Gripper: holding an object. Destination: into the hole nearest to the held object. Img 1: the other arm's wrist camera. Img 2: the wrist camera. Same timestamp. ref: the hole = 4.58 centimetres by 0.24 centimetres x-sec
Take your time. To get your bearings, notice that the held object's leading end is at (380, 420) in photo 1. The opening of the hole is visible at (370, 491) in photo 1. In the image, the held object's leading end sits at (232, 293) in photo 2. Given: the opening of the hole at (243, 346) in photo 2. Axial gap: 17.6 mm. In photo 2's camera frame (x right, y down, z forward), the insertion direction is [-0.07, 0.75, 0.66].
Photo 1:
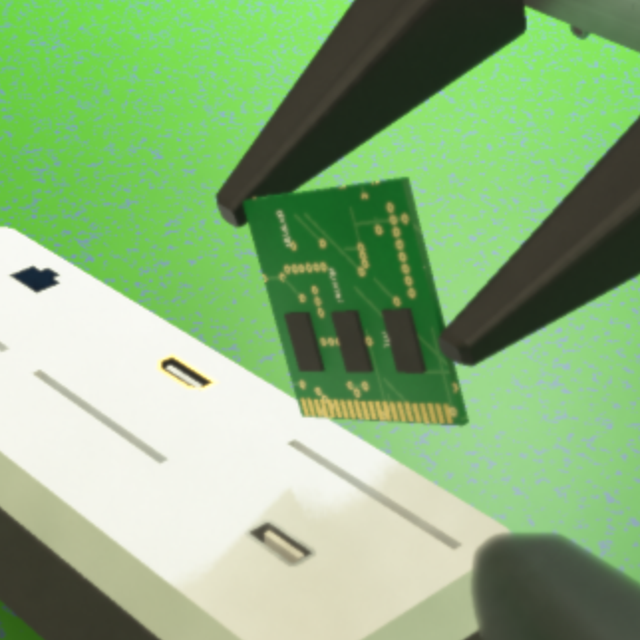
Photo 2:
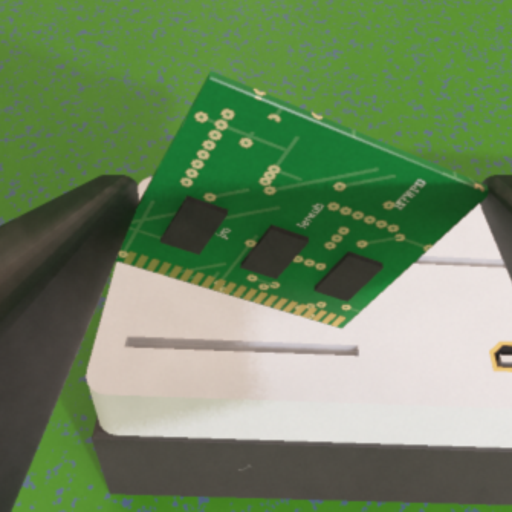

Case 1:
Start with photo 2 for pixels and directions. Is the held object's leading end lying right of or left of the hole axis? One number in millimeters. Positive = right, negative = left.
-1.9
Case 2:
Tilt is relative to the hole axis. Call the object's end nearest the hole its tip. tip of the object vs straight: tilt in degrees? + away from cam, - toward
+4°
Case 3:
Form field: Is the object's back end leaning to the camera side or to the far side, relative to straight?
The back end leans 4° to the camera side.
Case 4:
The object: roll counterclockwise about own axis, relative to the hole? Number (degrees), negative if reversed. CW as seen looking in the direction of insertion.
0
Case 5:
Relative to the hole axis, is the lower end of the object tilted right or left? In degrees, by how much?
24° left
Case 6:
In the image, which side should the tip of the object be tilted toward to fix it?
Right
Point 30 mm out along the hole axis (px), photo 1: (374, 359)
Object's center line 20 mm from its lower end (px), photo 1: (353, 317)
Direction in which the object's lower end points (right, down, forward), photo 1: [0.27, 0.93, 0.24]
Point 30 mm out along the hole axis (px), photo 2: (244, 249)
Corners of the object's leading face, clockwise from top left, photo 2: (112, 252), (339, 321), (339, 329), (110, 260)
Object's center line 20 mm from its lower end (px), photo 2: (283, 231)
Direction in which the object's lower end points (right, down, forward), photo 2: [-0.48, 0.64, 0.60]
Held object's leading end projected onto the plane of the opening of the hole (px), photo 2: (233, 346)
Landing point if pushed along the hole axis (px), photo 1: (377, 495)
